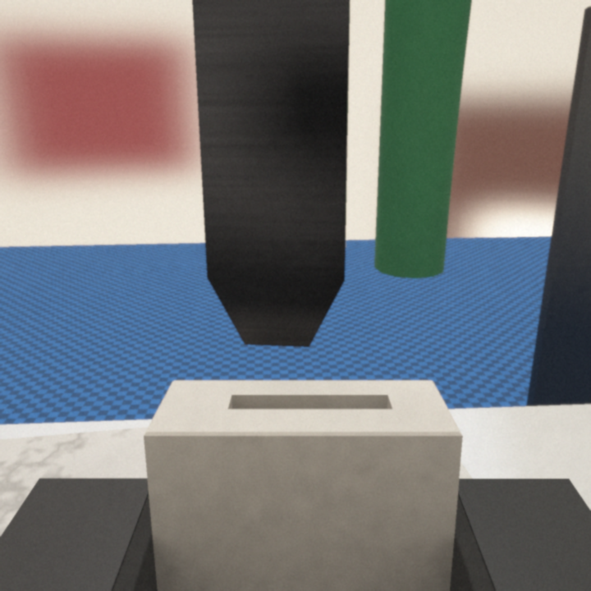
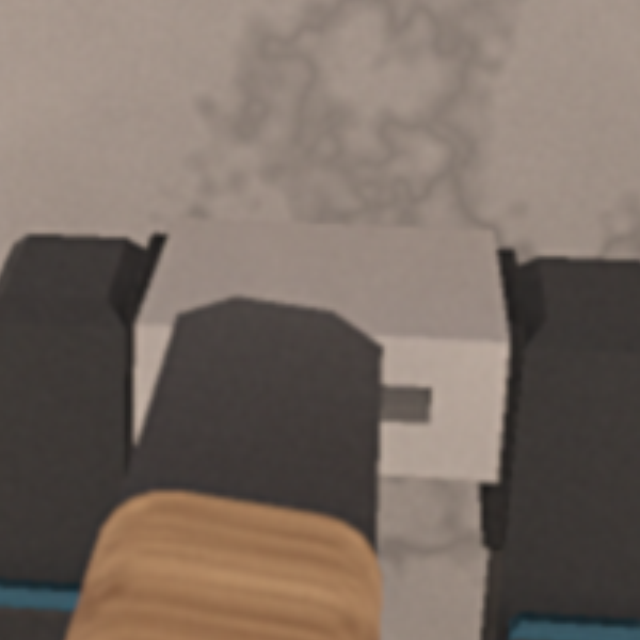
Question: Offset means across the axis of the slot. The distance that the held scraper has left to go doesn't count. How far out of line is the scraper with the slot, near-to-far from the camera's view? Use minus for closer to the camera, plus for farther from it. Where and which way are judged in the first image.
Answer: +8.4 mm

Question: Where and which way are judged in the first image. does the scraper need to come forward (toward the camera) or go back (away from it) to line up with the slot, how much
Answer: forward, 8.4 mm

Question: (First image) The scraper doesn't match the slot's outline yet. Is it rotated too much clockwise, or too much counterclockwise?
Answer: It's rotated too much clockwise.

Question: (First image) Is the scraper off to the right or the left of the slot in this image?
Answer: The left

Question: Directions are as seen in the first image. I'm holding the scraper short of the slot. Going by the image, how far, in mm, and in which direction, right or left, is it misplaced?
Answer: 3.5 mm, left
